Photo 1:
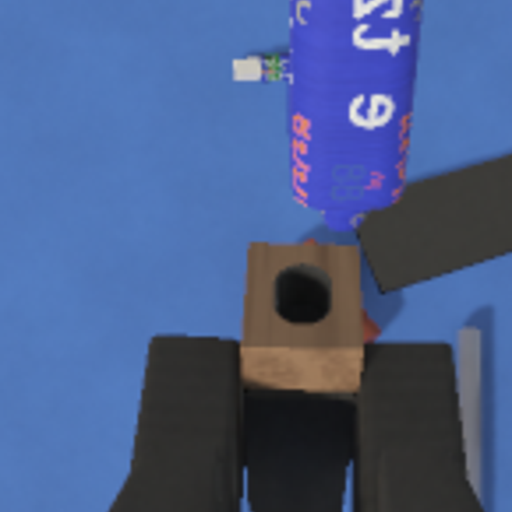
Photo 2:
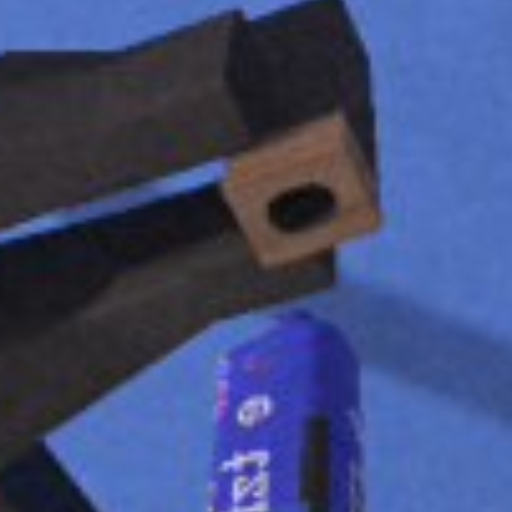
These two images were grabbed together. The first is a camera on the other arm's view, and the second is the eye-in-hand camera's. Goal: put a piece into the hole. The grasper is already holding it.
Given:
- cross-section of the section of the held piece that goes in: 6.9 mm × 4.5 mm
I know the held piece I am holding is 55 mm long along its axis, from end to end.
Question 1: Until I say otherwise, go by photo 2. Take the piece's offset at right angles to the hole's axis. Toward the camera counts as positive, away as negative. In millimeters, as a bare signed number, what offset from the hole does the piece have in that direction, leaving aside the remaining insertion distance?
-3.9

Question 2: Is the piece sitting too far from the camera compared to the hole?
Yes

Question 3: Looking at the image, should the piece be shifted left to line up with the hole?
No

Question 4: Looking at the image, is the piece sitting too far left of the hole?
Yes
